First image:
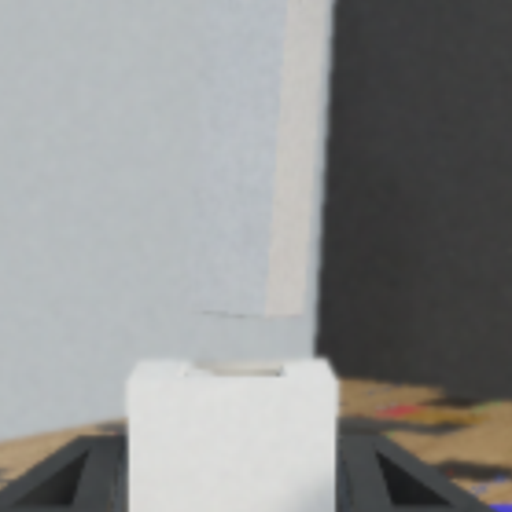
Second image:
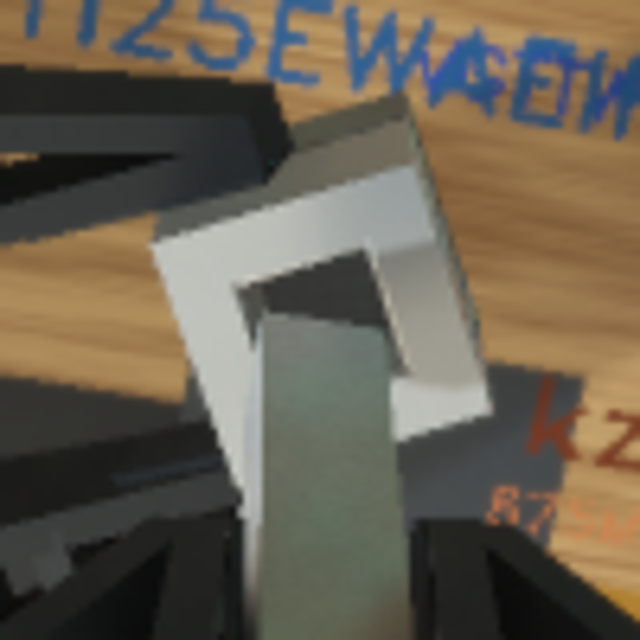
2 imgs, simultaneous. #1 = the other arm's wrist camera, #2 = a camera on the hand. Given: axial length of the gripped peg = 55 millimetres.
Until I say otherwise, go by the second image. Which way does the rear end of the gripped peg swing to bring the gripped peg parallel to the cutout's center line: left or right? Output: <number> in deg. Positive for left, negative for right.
1
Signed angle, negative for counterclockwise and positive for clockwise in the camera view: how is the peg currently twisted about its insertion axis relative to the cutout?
27°
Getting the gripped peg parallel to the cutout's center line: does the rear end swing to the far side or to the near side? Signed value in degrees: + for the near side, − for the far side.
4
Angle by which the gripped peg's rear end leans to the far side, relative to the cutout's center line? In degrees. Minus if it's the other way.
4
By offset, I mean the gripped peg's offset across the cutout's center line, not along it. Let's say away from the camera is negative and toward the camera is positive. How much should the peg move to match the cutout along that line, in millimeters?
+1.5 mm
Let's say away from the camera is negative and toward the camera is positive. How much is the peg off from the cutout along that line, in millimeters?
-1.5 mm
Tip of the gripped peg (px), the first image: [245, 314]
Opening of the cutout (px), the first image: [232, 370]
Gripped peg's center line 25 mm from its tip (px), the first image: [263, 51]
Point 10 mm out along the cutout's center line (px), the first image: [232, 267]
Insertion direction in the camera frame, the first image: [0.00, 0.99, 0.11]
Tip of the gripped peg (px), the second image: [313, 375]
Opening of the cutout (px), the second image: [323, 329]
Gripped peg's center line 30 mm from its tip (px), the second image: [320, 571]
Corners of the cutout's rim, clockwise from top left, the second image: [239, 288], [366, 249], [405, 369], [281, 407]
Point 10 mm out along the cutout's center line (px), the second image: [322, 375]
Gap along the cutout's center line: 5.5 mm
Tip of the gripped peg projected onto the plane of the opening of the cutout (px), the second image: [314, 349]
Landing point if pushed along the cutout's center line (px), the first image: [245, 371]
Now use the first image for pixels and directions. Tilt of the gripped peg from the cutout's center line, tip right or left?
Left
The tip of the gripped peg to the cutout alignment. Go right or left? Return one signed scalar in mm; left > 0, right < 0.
1.3
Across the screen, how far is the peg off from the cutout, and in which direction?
1.3 mm to the right
